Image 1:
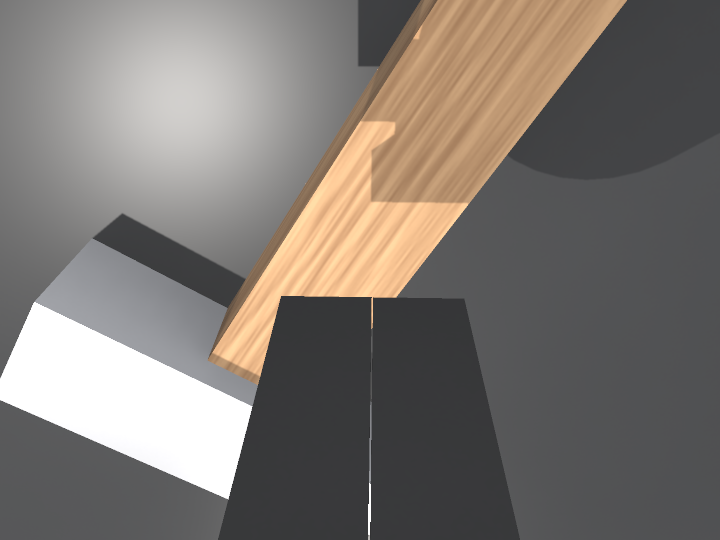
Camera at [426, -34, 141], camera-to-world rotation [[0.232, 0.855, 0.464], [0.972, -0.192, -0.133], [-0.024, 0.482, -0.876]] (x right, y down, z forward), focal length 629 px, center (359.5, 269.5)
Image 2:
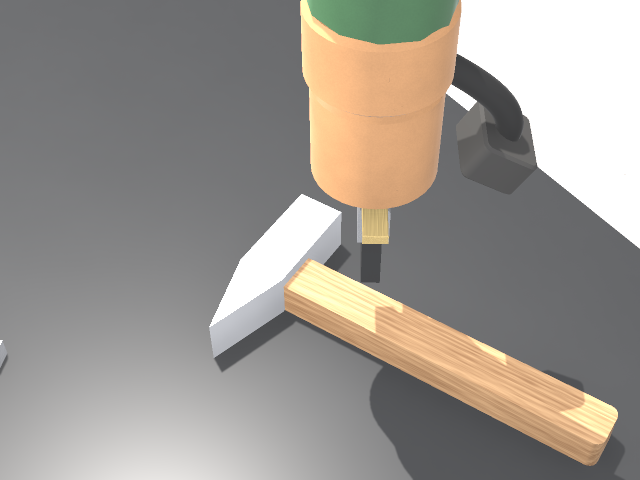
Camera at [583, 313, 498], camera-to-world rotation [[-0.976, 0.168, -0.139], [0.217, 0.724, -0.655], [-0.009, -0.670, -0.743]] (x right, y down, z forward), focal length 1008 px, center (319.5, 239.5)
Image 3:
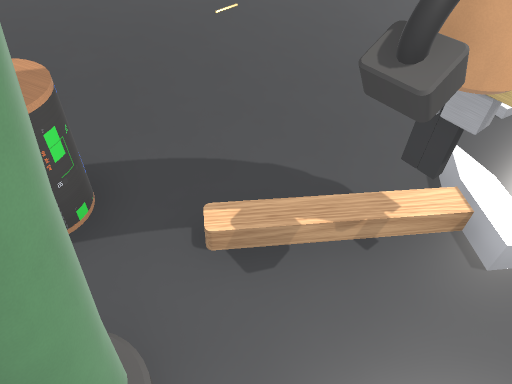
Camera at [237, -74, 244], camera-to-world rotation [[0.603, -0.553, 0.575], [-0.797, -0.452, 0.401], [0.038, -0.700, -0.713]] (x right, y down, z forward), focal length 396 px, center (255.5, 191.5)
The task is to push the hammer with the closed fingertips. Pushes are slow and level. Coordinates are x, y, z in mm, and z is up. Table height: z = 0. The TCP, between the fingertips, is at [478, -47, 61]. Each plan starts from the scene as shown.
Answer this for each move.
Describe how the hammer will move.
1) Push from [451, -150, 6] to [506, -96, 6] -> It slides along with almost no turn.
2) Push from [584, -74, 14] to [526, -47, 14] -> It slides, and turns counterclockwise by about 35° (seen from above).
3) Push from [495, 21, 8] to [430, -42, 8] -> It slides, and turns counterclockwise by about 30° (seen from above).
